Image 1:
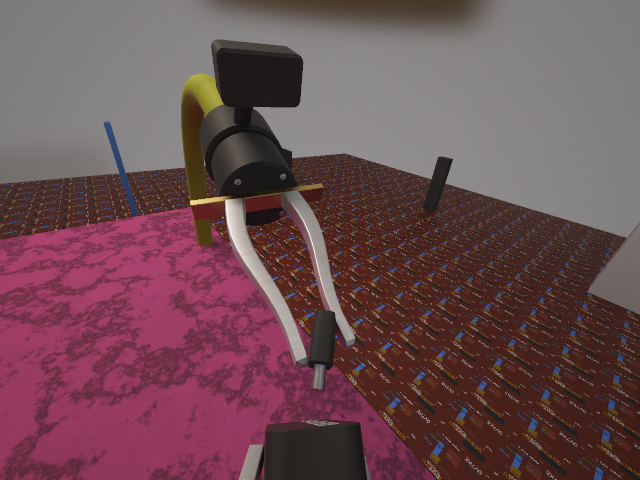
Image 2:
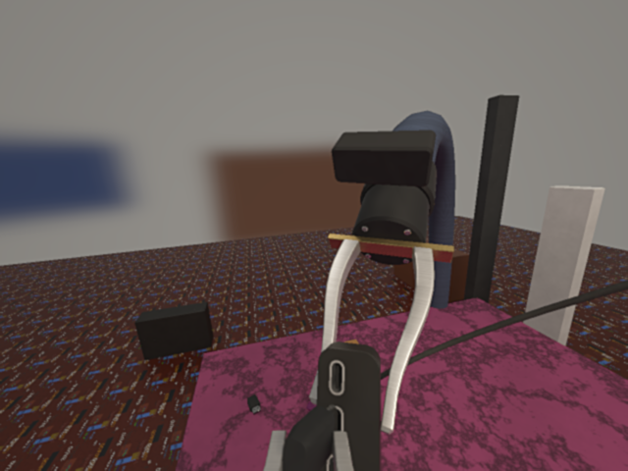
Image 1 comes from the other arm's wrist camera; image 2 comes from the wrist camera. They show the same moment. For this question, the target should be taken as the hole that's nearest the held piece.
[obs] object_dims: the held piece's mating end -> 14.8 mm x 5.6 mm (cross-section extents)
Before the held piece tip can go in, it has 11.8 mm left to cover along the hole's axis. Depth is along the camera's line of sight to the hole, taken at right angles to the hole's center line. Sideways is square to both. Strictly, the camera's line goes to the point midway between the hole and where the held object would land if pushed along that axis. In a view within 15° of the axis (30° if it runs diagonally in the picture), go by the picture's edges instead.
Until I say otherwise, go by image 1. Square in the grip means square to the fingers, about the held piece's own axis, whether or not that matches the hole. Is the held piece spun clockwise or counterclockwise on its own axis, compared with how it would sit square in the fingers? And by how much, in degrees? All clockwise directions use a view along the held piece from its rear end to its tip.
8° clockwise

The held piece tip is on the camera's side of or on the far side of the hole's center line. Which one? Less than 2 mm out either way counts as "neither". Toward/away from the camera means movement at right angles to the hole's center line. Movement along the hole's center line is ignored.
Camera's side

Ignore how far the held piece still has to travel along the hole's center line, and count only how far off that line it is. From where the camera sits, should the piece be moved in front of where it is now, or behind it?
behind

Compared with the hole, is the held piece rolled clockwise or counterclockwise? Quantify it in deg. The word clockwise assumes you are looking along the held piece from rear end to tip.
6° clockwise

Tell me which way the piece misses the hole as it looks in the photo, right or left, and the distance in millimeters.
Right, 0.9 millimeters

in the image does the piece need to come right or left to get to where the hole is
left

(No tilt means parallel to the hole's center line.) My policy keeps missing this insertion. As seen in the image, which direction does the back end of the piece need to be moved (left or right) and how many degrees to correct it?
Left, 11 degrees

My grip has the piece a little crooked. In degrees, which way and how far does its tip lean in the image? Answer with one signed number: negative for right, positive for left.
11°
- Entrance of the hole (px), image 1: [316, 422]
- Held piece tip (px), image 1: [317, 391]
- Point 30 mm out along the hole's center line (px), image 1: [313, 351]
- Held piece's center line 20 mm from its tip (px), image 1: [322, 344]
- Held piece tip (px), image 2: [331, 421]
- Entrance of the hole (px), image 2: [335, 424]
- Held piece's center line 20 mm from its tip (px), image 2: [311, 442]
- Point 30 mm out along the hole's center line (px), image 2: [320, 462]
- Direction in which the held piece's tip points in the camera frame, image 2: [0.47, 0.19, 0.86]
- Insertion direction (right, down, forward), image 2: [0.30, 0.19, 0.94]
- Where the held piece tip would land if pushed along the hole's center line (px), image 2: [336, 409]
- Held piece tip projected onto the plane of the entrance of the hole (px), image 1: [318, 422]

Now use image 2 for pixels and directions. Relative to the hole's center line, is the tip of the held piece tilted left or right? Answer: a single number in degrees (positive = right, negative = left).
10
